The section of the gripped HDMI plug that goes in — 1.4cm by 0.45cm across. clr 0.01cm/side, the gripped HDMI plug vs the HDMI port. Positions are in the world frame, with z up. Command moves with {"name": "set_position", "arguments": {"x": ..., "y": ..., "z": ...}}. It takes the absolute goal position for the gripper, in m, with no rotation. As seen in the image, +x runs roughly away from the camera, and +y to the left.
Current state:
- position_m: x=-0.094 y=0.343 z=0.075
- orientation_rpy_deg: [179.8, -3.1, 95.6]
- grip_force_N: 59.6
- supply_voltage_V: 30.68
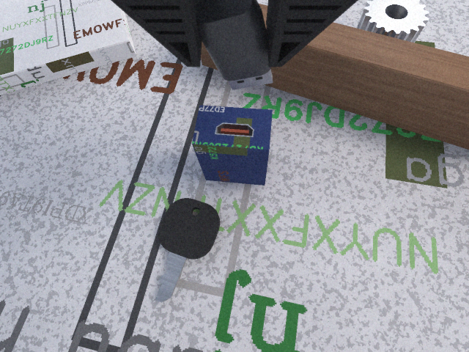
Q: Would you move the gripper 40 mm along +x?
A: {"name": "set_position", "arguments": {"x": -0.054, "y": 0.343, "z": 0.075}}

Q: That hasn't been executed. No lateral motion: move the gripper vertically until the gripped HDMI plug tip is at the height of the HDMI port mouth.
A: {"name": "set_position", "arguments": {"x": -0.094, "y": 0.343, "z": 0.056}}
